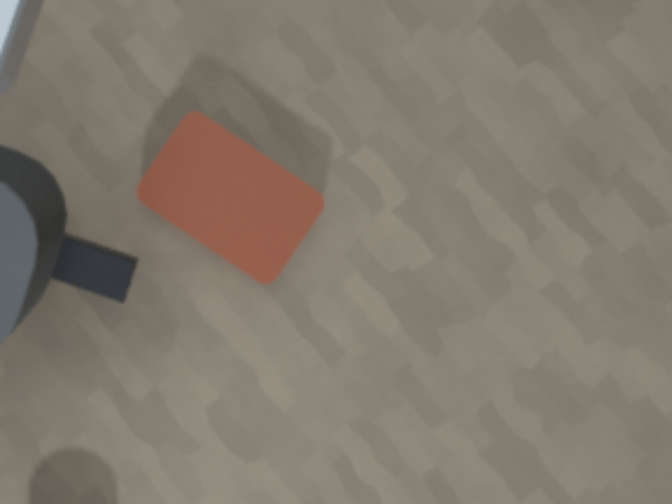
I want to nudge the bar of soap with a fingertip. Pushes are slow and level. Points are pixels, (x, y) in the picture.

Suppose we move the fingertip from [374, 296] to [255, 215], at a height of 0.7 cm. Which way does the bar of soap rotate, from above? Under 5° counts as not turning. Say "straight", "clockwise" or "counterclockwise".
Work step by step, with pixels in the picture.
In the picture, it goes mostly left.
The center of mass is at [230, 198].
The push's line passes through the center of mass.
Pushing left, through the center of mass, slides it with almost no turn.
Answer: straight
